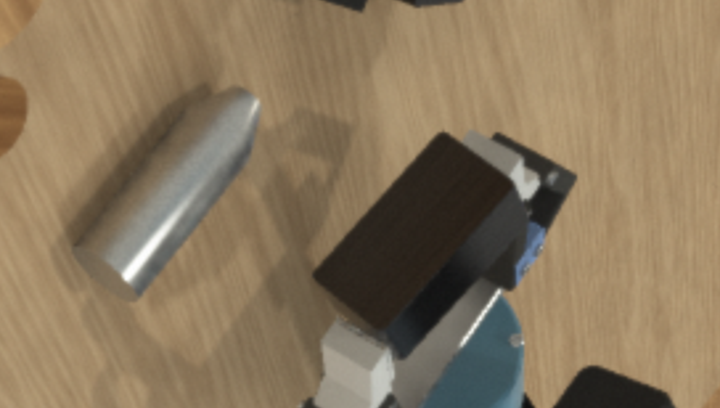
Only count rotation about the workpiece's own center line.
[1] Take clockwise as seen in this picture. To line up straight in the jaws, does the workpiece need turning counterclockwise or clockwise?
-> Counterclockwise
